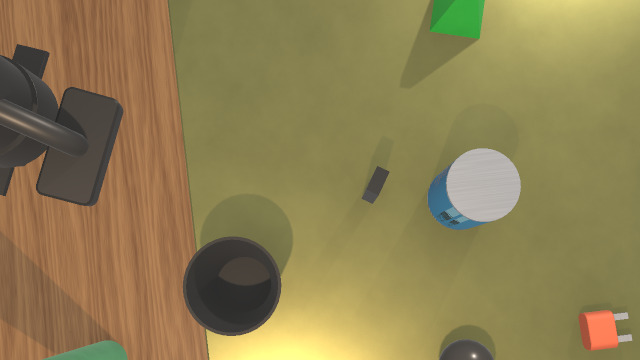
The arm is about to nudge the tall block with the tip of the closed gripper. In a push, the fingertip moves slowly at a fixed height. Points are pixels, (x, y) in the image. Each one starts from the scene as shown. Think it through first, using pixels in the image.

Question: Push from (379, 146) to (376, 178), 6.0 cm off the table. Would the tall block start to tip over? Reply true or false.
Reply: Center of mass: (374, 185)
The push is 6.0 cm up, and the edge of the base is 1.3 cm past the center of mass.
Tipping takes table friction over about 0.2, and most tables have more.
Answer: true

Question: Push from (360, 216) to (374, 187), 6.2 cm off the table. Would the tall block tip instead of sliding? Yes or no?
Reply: Center of mass: (374, 185)
The push is 6.2 cm up, and the edge of the base is 1.2 cm past the center of mass.
Tipping takes table friction over about 0.2, and most tables have more.
Answer: Yes
